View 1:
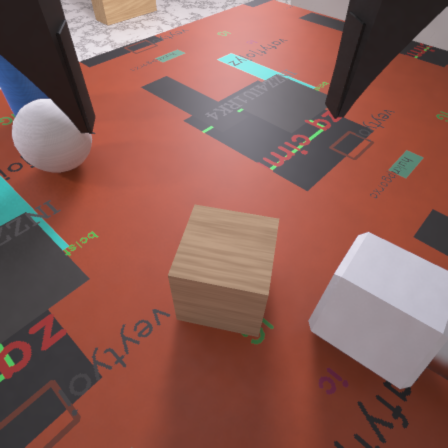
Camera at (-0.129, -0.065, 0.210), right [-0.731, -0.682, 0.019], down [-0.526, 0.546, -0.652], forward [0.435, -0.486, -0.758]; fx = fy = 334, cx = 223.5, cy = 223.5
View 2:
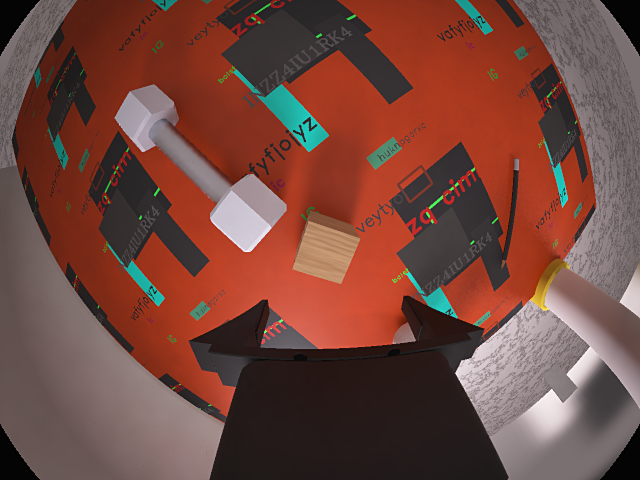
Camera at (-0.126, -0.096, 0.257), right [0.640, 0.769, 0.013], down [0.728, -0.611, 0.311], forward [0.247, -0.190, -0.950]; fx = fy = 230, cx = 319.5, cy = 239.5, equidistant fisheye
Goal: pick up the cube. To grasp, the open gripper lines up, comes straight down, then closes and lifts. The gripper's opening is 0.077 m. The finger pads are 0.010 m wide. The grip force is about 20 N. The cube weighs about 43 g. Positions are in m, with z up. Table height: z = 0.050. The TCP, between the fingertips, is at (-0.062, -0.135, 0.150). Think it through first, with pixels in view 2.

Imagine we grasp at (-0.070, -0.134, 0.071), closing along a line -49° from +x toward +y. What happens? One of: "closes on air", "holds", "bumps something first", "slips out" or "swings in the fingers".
Open fingertips: (317, 286) and (331, 203)
Their height above the table: 0.021 m
Way in: clear.
The fingers overlap it by 0.020 m from their tips.
Width at the pads: 0.043 m
Once gripped, the pads press on it about 10° from head-on.
Weight: about 43 g
Center of mass: (324, 245), 0.001 m horizontally from the middle of where it's gripped
The pads can hold that.
Answer: holds
